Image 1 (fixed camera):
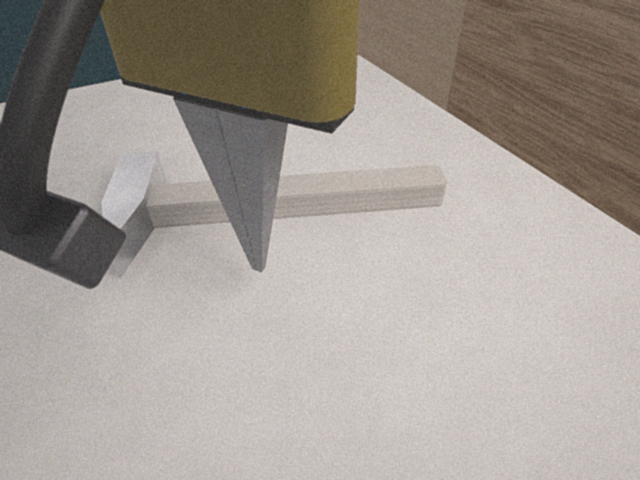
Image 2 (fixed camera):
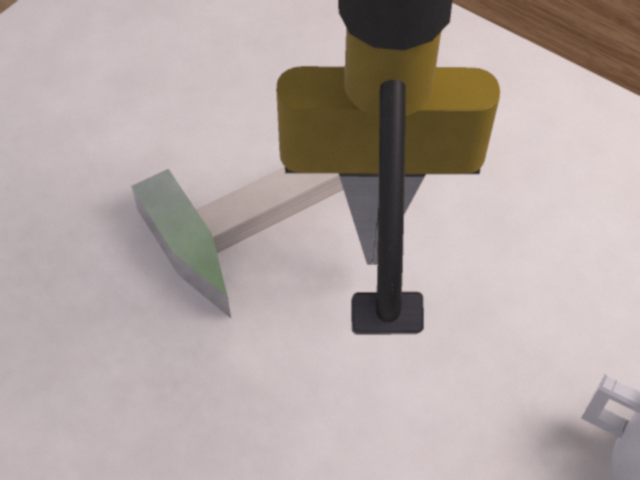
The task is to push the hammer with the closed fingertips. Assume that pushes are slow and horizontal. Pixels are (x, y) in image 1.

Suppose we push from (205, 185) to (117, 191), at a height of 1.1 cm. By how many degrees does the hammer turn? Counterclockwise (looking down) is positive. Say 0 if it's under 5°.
34
